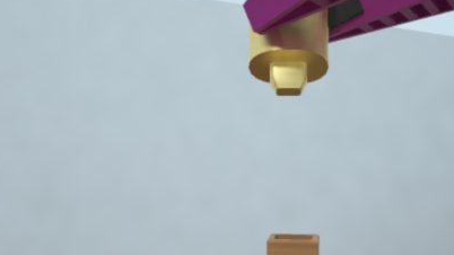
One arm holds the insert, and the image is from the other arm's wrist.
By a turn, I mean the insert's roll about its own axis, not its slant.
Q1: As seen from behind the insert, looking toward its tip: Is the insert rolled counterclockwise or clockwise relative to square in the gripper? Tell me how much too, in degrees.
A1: counterclockwise, 24 degrees
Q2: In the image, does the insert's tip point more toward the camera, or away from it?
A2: toward
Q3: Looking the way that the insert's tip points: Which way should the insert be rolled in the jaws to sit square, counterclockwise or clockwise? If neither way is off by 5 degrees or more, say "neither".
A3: clockwise
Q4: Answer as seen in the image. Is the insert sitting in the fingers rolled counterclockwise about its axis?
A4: no
